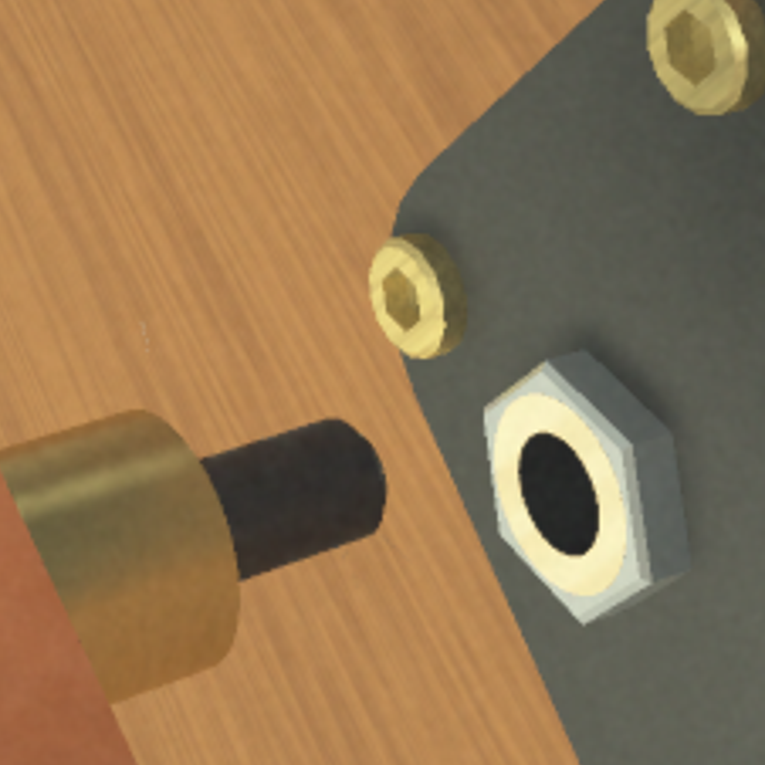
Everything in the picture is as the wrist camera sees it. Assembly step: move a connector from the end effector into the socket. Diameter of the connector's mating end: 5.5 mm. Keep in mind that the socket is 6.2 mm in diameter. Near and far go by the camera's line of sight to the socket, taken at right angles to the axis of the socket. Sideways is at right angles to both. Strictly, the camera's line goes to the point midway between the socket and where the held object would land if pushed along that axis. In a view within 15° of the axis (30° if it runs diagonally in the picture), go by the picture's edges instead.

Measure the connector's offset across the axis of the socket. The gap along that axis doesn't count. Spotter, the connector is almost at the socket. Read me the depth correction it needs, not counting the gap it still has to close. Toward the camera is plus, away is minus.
-6.8 mm
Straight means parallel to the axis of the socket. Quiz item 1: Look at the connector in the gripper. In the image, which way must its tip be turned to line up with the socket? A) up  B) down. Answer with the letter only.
B
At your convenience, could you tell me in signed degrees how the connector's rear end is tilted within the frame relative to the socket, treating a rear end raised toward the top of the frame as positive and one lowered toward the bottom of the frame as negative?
-1.6°
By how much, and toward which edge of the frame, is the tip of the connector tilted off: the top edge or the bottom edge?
1.6° toward the top edge
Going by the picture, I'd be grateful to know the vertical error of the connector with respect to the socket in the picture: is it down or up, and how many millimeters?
Up, 3.6 mm
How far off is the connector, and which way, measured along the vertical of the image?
3.6 mm toward the top
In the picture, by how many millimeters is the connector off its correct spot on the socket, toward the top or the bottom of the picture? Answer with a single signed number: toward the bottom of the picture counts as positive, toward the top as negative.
-3.6 mm
